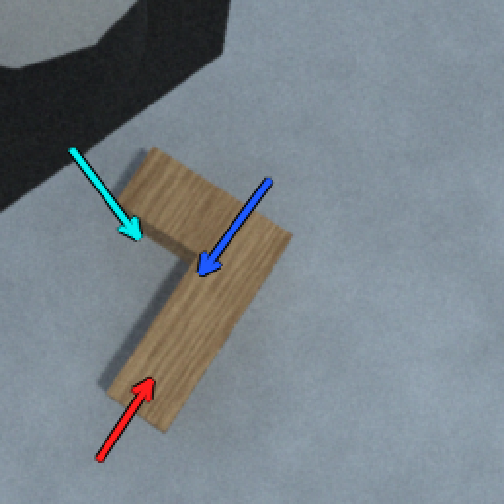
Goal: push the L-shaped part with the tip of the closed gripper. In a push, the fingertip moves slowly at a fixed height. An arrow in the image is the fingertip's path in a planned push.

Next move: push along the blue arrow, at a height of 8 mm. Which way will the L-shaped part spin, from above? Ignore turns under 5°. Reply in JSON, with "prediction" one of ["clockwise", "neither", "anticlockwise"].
{"prediction": "neither"}
